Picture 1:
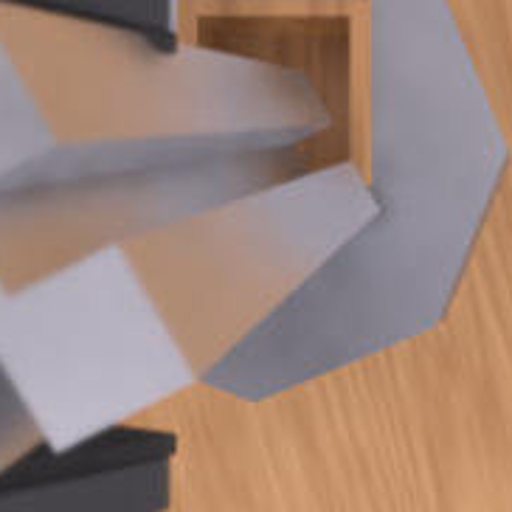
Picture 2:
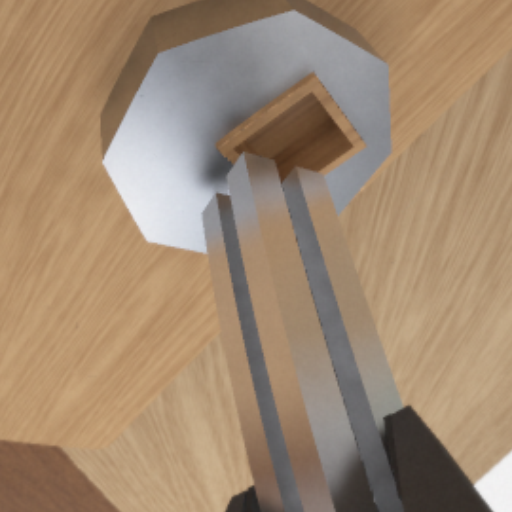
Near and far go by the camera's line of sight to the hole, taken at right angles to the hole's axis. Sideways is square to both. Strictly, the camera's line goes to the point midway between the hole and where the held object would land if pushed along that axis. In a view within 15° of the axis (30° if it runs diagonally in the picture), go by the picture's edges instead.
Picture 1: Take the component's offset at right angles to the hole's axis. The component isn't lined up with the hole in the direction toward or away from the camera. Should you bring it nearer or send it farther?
Farther
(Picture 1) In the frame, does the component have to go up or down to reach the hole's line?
It has to go up in the frame.
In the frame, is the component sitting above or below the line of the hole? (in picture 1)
Below
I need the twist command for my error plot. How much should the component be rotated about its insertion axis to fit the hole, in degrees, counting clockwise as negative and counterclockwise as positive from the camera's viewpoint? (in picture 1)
-27°
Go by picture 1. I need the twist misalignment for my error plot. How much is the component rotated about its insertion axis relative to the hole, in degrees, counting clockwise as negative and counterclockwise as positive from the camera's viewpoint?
27°
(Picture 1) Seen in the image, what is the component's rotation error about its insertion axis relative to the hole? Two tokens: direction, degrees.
anticlockwise 27
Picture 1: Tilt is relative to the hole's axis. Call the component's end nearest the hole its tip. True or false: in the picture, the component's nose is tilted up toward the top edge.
True
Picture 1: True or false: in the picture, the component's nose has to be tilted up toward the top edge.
False
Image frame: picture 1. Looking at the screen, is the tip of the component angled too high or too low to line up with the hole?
Too high
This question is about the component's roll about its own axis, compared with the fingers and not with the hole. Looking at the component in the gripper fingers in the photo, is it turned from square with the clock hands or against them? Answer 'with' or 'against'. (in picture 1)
against
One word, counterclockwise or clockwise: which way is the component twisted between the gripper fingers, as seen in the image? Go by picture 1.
counterclockwise
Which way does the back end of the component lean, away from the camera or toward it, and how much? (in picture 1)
Toward the camera, 6 degrees.
